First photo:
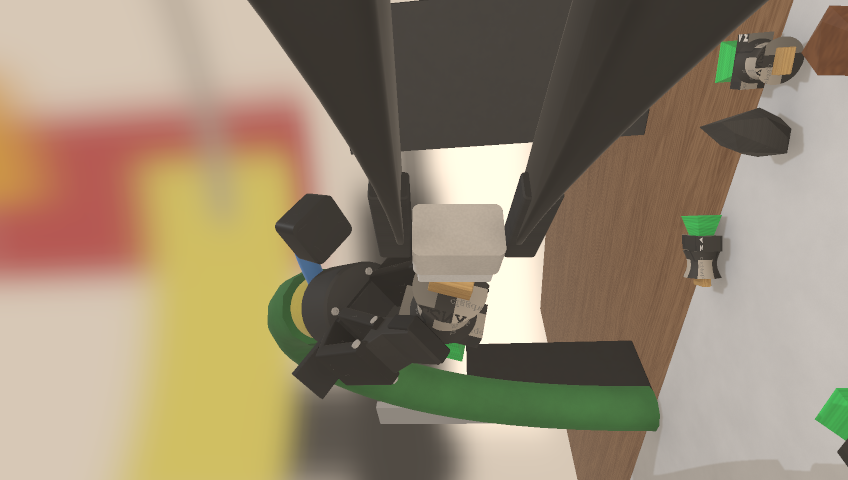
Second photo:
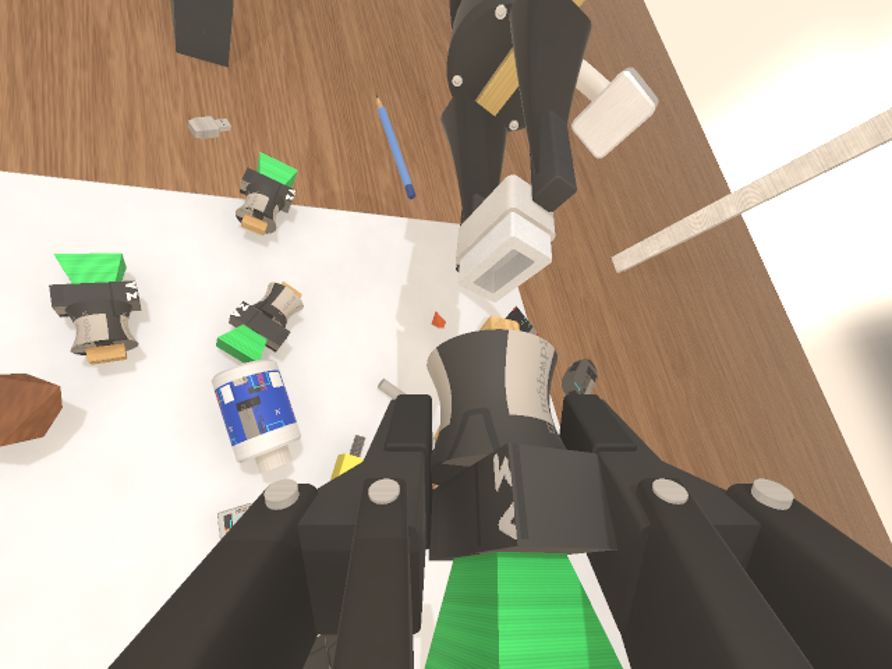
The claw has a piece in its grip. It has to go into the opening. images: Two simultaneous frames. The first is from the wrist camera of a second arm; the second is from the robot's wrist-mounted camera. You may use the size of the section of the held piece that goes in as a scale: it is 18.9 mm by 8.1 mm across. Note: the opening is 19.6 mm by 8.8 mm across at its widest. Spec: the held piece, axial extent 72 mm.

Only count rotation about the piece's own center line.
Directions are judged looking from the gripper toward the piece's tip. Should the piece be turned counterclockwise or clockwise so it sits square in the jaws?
counterclockwise
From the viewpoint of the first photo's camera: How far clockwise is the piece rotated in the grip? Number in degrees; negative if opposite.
-20
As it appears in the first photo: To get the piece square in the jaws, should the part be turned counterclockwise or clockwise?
clockwise
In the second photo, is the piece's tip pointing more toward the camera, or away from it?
away
